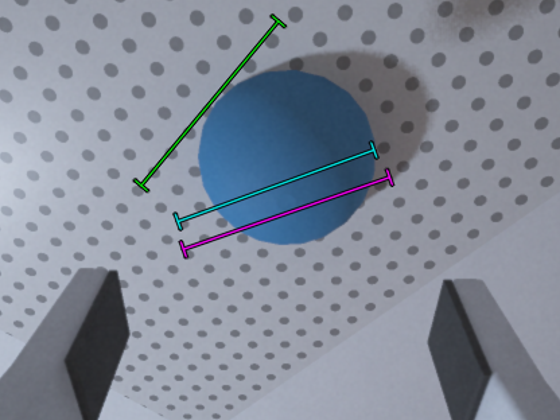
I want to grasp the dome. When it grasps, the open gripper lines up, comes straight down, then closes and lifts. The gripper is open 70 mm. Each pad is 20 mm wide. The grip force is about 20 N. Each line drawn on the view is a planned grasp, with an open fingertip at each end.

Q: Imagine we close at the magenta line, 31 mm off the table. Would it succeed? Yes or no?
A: No
